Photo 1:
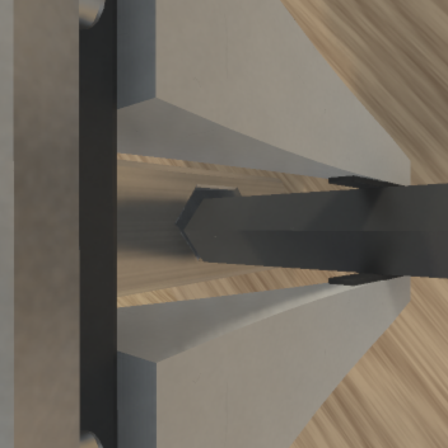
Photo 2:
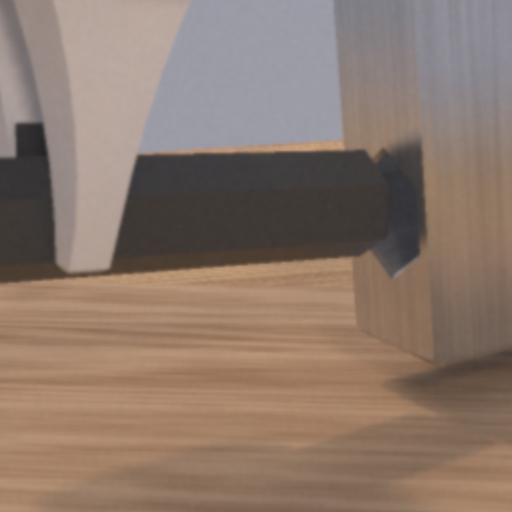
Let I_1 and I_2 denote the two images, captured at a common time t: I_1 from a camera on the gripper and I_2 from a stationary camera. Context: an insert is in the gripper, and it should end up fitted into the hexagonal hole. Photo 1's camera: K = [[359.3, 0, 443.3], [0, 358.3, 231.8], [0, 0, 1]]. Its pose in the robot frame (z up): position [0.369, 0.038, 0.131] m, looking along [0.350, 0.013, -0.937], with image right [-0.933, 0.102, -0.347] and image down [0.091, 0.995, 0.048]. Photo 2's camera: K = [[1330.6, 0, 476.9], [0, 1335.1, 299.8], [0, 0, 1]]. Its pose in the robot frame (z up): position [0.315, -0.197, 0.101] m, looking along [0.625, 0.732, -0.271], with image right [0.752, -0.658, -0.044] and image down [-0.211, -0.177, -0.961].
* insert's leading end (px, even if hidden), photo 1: x=219, y=230
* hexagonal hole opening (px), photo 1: x=219, y=222
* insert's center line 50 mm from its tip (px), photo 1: x=332, y=230
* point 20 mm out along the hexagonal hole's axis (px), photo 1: x=263, y=224
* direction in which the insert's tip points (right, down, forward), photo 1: [-0.89, 0.00, 0.45]
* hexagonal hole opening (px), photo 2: x=387, y=214
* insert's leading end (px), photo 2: x=367, y=203
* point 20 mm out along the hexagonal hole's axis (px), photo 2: x=304, y=228
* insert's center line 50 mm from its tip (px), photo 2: x=145, y=214
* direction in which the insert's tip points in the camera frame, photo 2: [0.81, -0.08, 0.58]
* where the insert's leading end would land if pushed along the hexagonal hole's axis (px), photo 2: x=381, y=200
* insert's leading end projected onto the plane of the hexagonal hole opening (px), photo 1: x=212, y=230
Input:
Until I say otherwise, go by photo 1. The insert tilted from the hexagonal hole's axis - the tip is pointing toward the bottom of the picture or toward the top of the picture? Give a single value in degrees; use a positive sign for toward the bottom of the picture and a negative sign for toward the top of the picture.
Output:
1.6
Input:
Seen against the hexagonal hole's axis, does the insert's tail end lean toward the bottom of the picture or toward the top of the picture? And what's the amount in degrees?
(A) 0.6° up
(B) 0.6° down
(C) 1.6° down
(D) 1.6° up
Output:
D
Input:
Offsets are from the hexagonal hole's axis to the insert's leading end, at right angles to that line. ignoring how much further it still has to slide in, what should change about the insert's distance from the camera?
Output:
make it farther
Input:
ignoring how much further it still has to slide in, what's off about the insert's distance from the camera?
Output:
it's too close
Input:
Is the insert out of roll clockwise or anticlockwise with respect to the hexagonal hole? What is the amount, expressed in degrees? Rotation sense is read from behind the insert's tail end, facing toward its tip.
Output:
clockwise, 2.5°
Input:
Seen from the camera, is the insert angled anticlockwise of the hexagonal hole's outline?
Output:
No
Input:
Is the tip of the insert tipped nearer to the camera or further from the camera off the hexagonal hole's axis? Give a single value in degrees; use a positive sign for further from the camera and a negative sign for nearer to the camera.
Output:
6.6
